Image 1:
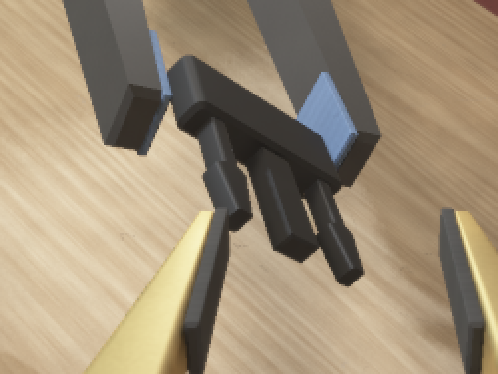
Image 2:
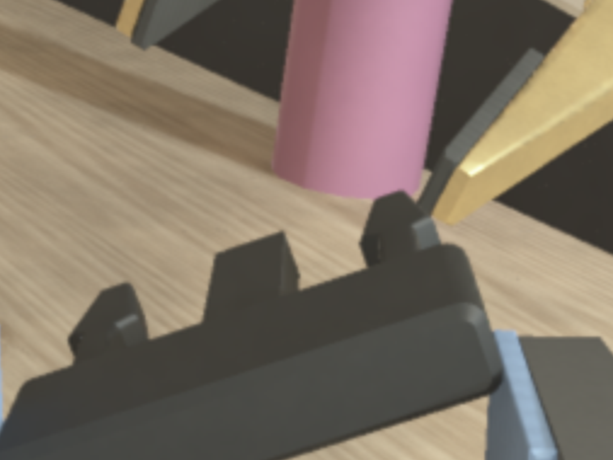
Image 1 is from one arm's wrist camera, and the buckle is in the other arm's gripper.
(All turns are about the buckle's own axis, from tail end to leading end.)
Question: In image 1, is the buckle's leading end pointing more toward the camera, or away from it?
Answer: Toward
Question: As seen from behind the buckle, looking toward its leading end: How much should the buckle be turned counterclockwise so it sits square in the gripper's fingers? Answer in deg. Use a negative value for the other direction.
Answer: -20
